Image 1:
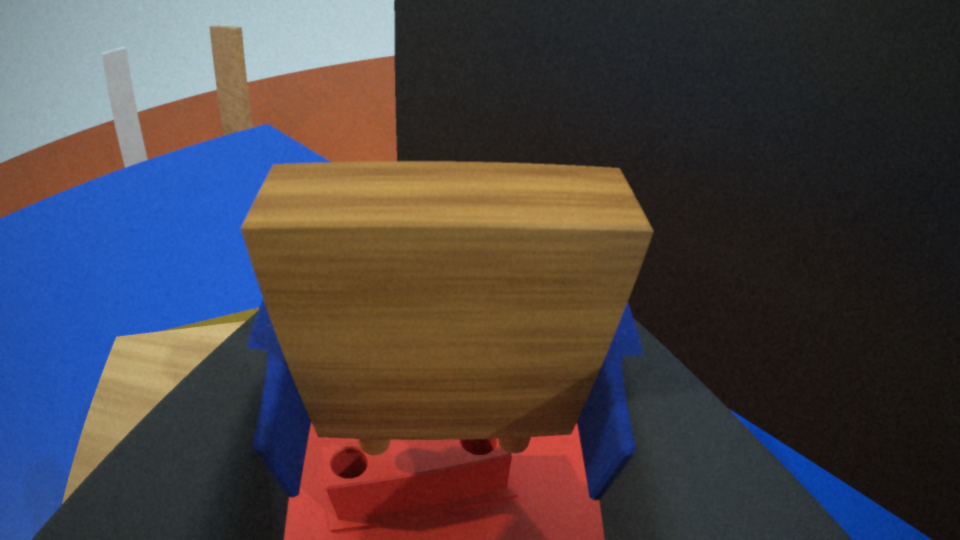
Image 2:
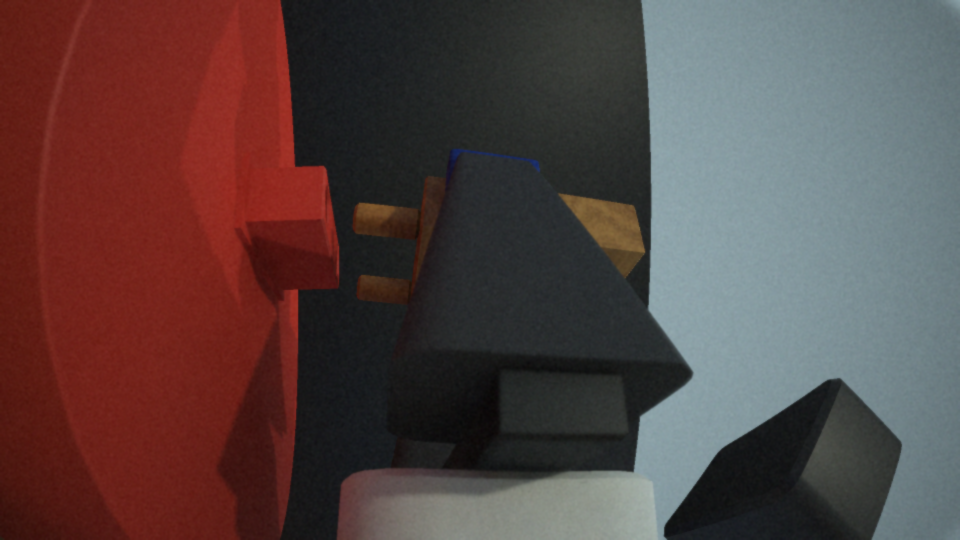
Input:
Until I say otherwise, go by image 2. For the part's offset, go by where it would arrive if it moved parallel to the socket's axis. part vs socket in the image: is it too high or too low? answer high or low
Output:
low
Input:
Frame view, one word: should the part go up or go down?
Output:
up
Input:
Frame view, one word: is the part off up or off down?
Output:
down
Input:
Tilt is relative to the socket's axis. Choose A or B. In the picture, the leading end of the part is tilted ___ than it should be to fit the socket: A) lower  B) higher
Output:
B
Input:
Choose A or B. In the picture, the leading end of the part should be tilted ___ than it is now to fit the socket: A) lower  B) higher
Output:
A
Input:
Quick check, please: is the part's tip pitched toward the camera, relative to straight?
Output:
No
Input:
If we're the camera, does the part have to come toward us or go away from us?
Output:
toward us
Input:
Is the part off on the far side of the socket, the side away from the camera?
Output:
Yes
